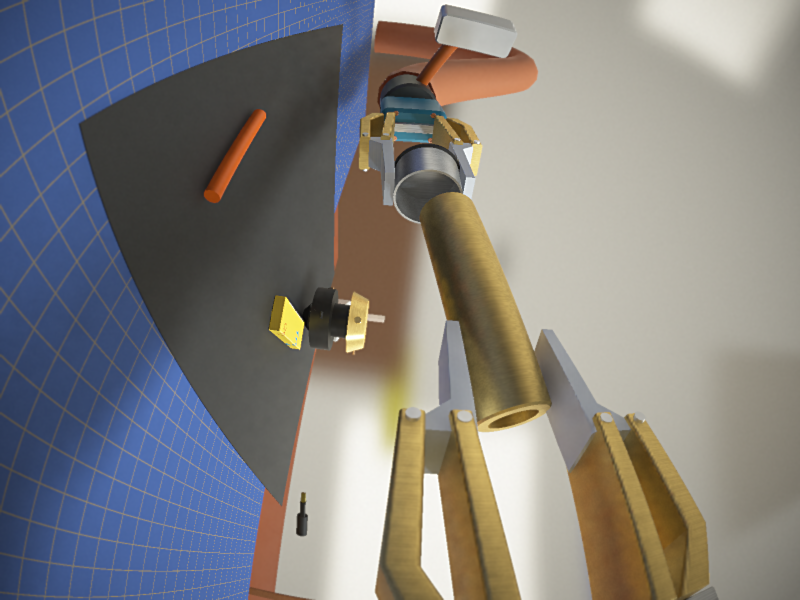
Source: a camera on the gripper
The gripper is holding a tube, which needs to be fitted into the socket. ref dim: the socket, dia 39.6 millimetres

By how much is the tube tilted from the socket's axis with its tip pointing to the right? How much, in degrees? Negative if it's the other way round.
-9.1
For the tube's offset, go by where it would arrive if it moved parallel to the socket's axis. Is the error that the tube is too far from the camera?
Yes
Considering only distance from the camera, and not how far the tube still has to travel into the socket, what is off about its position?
It is too far from the camera
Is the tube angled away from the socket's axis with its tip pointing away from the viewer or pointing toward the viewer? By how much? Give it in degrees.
1.9° toward
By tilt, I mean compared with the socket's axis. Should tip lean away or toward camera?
away
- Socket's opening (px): (428, 198)
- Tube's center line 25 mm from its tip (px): (458, 244)
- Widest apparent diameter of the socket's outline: 65 px
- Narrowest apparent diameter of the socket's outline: 51 px
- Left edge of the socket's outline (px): (395, 201)
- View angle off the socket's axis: 37.7°
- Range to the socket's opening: 22.1 cm
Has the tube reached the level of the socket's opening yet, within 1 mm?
No
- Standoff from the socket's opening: 9.9 mm
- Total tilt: 9.3°
